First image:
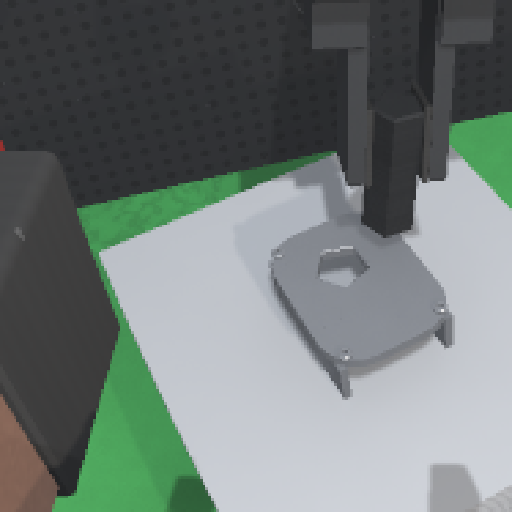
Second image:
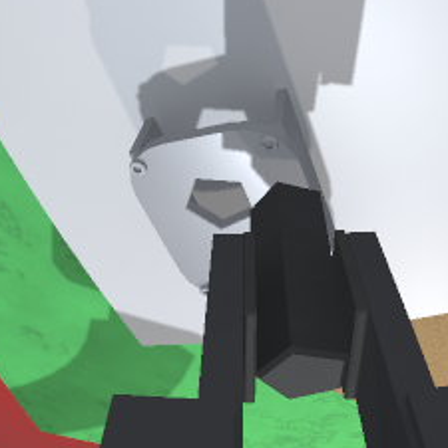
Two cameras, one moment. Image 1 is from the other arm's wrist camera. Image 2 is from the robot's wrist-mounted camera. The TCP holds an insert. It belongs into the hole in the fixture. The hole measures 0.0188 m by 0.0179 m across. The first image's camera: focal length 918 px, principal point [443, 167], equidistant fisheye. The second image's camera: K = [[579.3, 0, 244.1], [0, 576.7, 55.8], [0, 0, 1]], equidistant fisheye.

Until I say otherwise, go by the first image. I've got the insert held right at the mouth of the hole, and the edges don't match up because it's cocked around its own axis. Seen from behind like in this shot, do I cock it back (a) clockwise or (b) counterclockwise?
b

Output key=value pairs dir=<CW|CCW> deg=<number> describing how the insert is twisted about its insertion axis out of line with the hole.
dir=CW deg=18

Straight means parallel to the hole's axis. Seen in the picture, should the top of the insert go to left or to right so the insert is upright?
left

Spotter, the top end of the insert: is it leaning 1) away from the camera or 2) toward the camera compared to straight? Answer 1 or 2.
1

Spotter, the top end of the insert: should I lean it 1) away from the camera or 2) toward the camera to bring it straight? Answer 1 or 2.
2

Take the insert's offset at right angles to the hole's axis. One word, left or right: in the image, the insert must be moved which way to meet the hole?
left

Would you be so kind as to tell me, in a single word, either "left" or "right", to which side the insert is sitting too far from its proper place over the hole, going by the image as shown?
right

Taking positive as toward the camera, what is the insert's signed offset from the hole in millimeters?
-10 mm

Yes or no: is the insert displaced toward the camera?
No
